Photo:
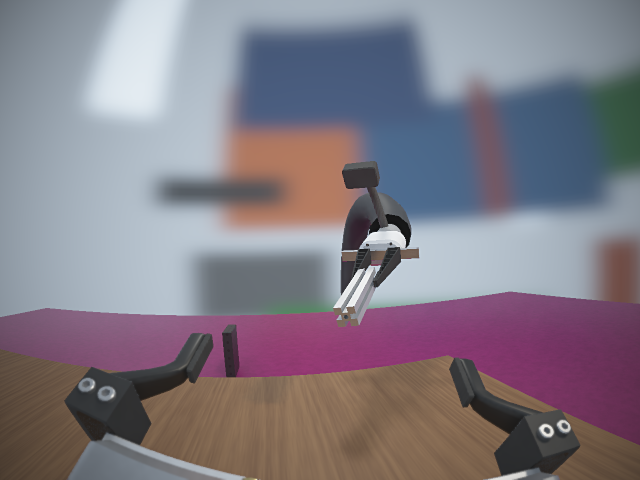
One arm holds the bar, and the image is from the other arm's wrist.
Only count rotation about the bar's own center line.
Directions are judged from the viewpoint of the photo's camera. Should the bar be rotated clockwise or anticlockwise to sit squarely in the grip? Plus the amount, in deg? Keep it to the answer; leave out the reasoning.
Clockwise, 7 degrees
